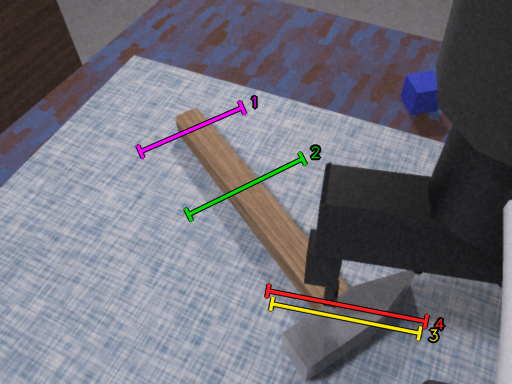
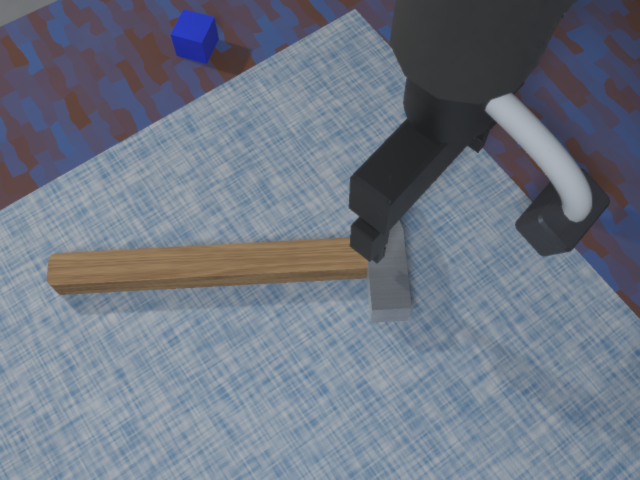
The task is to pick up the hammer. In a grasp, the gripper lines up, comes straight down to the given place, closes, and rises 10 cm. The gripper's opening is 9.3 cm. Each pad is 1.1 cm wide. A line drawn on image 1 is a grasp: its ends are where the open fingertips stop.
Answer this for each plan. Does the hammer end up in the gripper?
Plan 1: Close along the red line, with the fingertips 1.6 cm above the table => Yes
